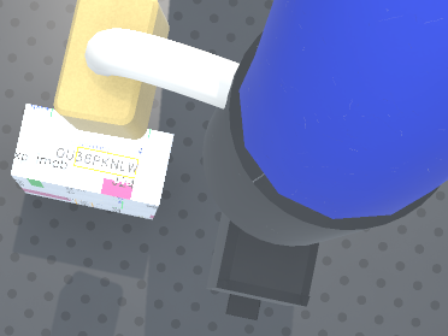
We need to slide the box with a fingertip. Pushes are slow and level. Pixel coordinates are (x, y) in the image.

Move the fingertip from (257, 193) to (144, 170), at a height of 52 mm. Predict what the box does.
It slides along with almost no turn.
